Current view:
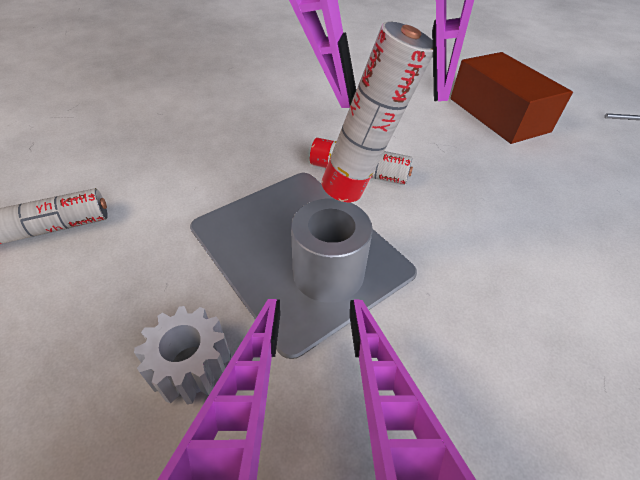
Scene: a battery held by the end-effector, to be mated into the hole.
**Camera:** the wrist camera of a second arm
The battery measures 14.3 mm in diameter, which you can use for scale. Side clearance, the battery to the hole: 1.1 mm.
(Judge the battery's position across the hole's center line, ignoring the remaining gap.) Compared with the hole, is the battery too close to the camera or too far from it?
Too far

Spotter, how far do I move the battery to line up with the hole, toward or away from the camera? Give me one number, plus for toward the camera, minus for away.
+5 mm

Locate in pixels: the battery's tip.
[341, 187]

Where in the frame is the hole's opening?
[331, 225]

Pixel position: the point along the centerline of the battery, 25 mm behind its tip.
[370, 123]

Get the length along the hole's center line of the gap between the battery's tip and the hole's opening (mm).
13 mm

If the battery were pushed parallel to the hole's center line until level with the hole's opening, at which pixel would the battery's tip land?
[339, 215]
